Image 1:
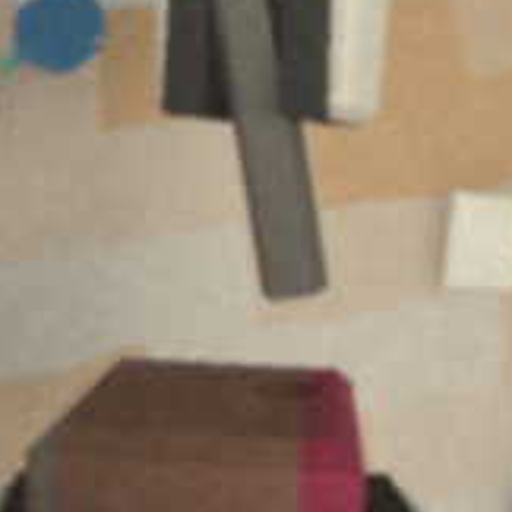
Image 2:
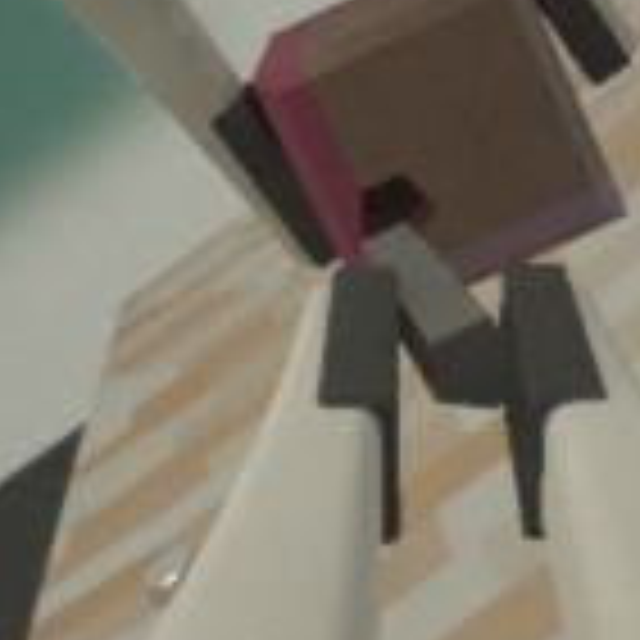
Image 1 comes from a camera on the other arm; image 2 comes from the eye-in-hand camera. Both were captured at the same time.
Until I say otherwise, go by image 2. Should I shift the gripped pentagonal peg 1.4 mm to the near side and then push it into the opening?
No. Tilt the gripped pentagonal peg's tail end 9 deg left and 7 deg to the far side, pivoting on its tip. Then make that move, and push it straight in.
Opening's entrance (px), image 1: [285, 388]
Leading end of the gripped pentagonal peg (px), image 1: [294, 292]
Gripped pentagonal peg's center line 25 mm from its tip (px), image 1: [254, 56]
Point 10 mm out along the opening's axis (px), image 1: [289, 295]
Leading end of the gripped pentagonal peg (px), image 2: [397, 259]
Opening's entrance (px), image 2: [394, 212]
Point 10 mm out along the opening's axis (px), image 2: [396, 245]
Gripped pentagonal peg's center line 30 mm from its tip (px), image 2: [467, 355]
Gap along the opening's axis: 10.2 mm
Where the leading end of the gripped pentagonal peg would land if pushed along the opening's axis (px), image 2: [395, 224]
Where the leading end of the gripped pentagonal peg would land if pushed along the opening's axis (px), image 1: [290, 385]
